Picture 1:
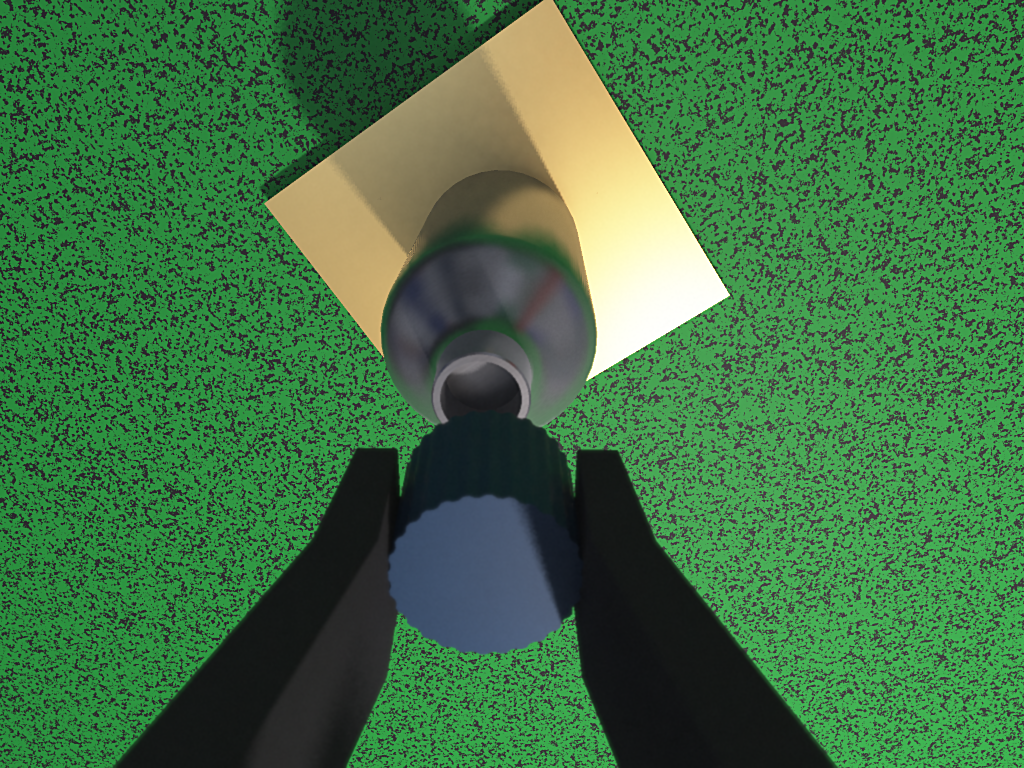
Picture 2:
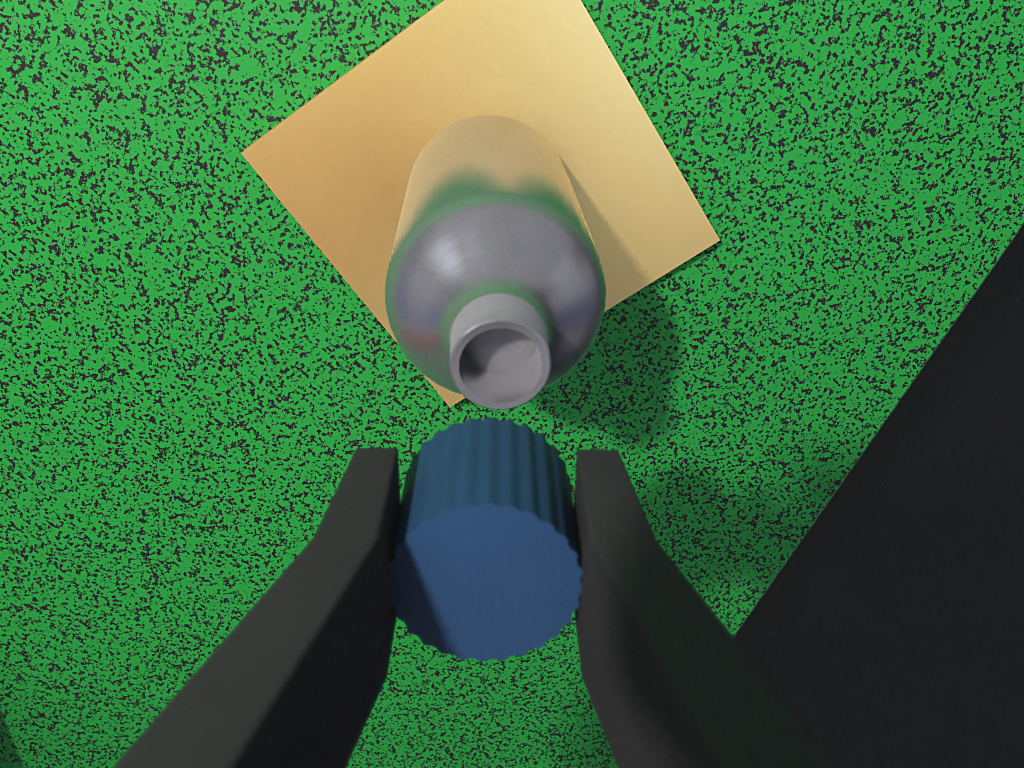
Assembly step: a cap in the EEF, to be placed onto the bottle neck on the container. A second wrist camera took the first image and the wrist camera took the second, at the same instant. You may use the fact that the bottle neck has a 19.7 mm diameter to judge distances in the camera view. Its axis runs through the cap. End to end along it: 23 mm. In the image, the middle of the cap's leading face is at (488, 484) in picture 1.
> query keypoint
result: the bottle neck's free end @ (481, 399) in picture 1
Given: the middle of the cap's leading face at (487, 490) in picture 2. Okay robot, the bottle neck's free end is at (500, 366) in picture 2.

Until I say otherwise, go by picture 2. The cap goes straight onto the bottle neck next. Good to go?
Not yet. Swing the cap's back end 2.4° away from the camera, pivoting on its leading end. Move the cap 3.3 mm right and 2.5 mm towards the camera. Then guide it straight on.
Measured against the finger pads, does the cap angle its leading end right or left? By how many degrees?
0.0°
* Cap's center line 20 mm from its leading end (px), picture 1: (486, 563)
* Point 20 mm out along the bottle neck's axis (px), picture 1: (474, 446)
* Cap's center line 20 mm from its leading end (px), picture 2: (485, 571)
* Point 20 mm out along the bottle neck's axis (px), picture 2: (504, 418)
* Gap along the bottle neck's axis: 37.9 mm
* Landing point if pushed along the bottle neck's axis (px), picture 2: (484, 378)
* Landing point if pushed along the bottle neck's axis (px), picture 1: (497, 387)
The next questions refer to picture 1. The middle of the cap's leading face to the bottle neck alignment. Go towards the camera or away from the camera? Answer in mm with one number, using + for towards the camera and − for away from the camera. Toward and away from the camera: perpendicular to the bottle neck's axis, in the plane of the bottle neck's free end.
-2.9
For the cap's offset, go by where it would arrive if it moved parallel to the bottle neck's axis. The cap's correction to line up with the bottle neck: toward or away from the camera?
Away
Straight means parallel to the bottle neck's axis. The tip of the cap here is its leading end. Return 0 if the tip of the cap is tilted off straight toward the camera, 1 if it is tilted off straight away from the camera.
0
